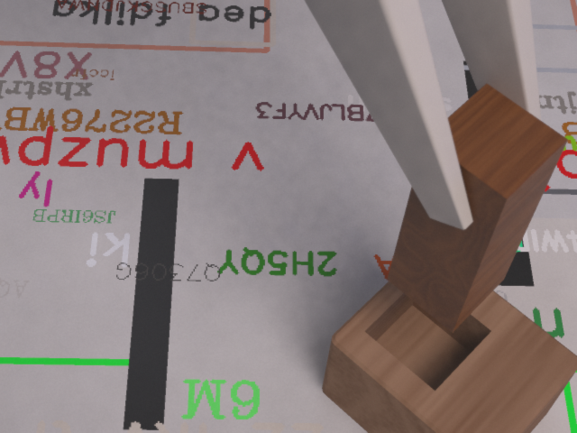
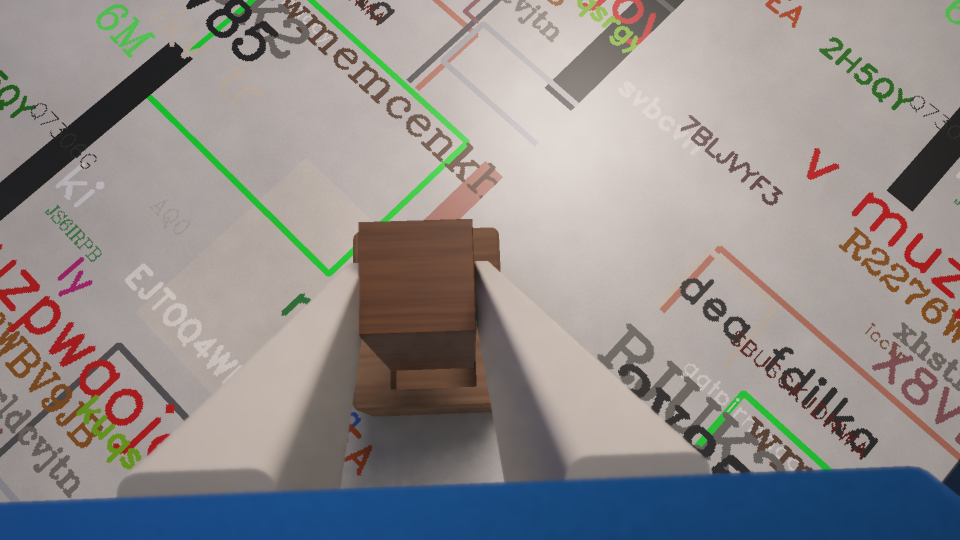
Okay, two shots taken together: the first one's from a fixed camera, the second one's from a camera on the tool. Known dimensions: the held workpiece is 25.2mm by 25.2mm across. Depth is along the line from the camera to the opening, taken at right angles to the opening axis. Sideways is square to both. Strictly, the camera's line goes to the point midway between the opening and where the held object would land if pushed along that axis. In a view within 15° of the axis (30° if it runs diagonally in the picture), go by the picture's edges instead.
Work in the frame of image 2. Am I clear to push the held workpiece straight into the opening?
Yes. It's lined up and straight, so push it straight in.
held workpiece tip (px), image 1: (445, 280)
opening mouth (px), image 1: (428, 331)
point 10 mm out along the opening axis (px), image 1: (433, 317)
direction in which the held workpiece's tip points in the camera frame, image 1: [-0.05, 0.54, 0.84]
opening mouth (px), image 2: (432, 345)
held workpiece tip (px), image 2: (431, 328)
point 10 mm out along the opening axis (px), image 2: (431, 341)
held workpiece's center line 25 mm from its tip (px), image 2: (427, 313)
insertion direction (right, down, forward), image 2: [-0.01, 0.24, 0.97]
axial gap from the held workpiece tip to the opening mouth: 36.3 mm
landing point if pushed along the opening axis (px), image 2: (436, 345)
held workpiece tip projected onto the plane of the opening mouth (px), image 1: (425, 333)
